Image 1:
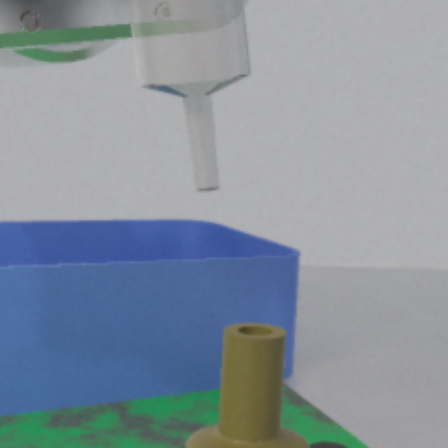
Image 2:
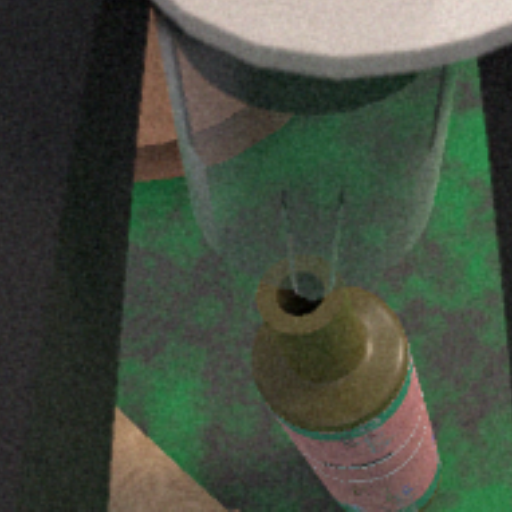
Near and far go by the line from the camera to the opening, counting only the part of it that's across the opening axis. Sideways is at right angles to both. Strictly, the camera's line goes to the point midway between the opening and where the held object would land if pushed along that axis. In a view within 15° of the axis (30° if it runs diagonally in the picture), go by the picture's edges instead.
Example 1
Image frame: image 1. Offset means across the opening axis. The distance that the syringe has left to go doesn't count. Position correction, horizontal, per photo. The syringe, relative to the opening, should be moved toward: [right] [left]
Right
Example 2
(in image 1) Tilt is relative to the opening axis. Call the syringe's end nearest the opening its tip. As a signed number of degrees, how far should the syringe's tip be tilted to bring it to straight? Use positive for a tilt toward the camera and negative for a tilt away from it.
+4°
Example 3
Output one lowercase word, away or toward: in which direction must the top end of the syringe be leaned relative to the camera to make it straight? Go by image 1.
away
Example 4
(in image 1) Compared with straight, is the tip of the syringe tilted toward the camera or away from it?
The tip is tilted 4° away from the camera.
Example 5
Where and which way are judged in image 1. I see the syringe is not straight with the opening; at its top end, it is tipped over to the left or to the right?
It is tipped to the left.
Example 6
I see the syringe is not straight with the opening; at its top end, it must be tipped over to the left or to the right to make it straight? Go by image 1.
It must be tipped to the right.
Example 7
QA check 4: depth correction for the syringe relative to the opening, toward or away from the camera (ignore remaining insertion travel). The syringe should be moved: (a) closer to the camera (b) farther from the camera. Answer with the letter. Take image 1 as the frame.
a
